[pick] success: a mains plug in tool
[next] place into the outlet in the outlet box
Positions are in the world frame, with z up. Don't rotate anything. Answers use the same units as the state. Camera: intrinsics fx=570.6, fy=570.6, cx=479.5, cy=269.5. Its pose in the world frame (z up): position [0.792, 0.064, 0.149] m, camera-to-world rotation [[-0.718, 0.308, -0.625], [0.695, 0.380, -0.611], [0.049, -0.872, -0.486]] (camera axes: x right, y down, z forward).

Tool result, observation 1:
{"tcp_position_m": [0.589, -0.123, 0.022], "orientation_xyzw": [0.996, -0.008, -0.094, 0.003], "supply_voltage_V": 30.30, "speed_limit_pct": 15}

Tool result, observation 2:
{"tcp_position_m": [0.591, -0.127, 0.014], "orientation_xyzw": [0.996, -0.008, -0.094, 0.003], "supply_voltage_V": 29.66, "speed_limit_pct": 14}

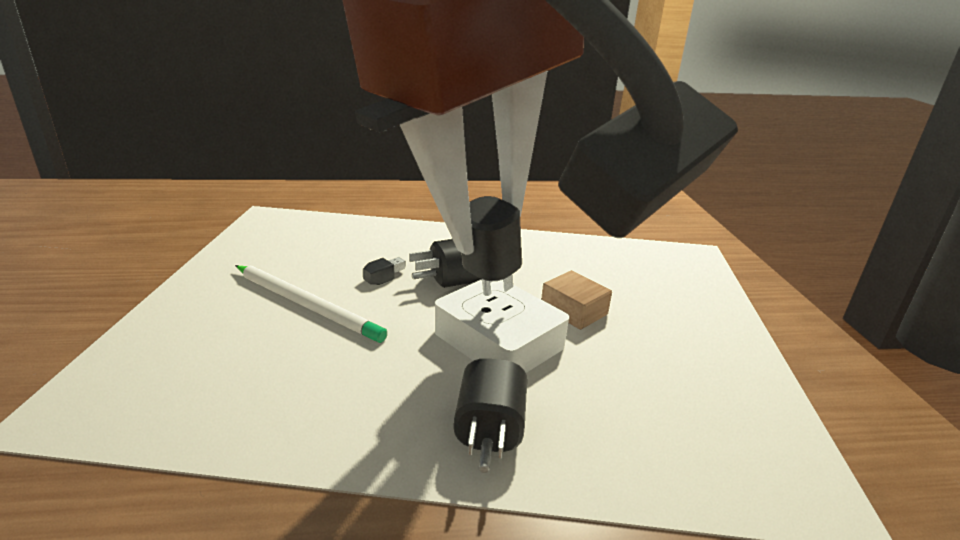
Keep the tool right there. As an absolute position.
[0.591, -0.127, 0.014]
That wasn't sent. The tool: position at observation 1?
[0.589, -0.123, 0.022]
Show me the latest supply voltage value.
29.66 V
